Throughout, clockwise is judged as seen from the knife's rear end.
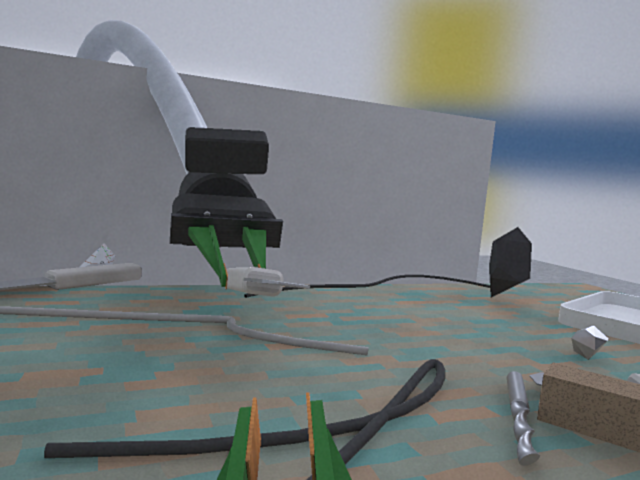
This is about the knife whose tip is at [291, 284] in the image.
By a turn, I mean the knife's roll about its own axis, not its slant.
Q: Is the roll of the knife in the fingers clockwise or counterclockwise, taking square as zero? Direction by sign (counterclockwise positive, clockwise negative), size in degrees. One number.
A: 7
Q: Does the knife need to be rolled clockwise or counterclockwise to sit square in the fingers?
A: Clockwise
